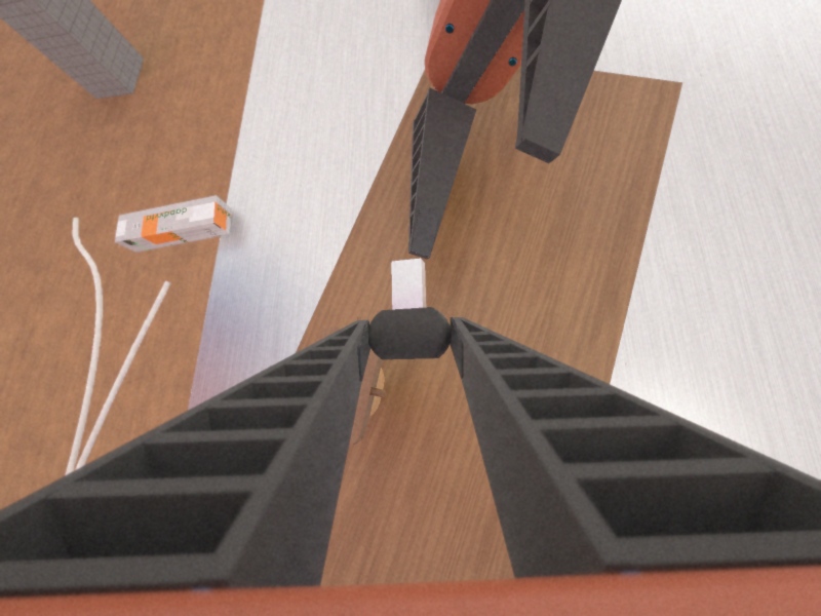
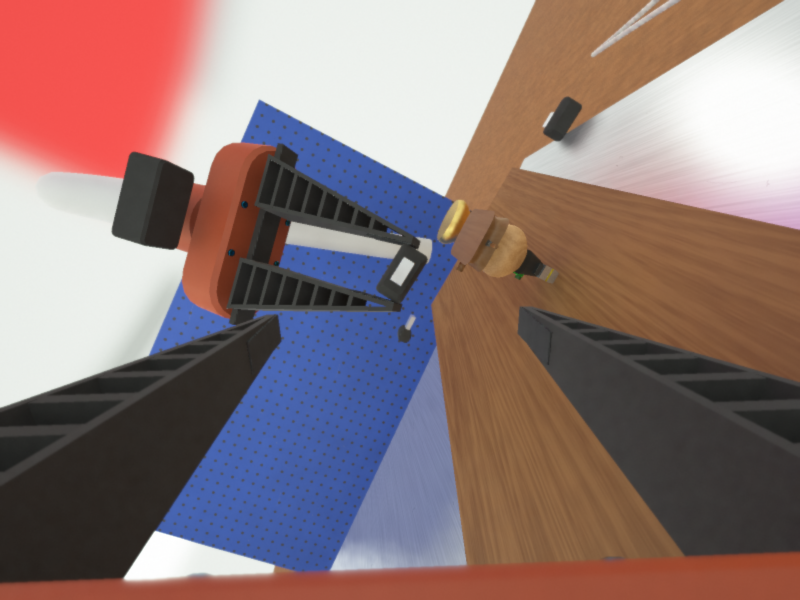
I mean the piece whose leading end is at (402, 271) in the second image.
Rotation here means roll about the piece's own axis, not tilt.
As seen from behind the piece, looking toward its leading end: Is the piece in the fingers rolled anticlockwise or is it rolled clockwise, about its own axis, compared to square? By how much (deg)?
16.1 deg anticlockwise
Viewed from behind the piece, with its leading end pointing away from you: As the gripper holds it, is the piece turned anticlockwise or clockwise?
Anticlockwise
